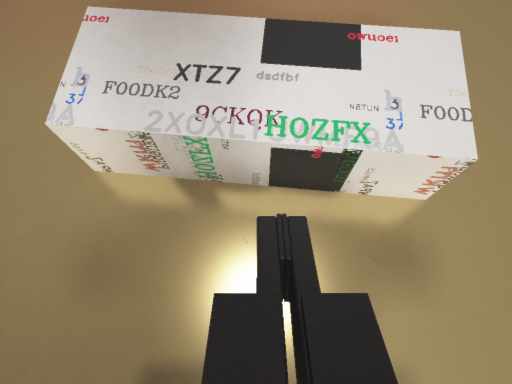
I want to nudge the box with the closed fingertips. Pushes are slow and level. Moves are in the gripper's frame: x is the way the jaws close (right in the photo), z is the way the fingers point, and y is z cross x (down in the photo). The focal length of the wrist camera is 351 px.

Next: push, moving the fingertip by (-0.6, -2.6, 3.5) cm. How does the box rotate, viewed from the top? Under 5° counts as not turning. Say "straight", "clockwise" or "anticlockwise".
straight
